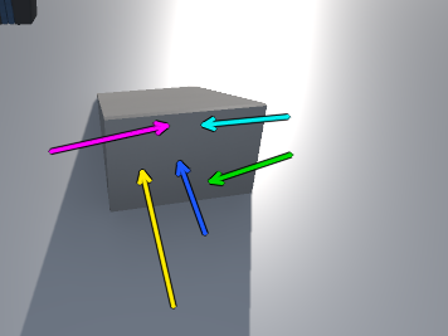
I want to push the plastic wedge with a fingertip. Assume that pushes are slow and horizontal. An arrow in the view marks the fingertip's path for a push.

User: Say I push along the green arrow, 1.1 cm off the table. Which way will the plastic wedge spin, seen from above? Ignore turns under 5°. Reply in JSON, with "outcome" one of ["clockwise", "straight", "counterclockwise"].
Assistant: {"outcome": "clockwise"}
